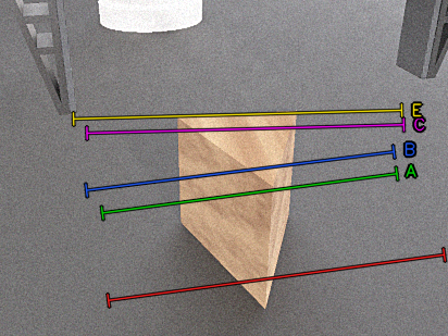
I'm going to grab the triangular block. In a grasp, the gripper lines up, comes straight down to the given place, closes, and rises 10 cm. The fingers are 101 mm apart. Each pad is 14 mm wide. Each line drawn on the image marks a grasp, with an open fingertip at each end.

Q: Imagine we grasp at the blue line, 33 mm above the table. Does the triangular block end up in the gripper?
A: Yes.
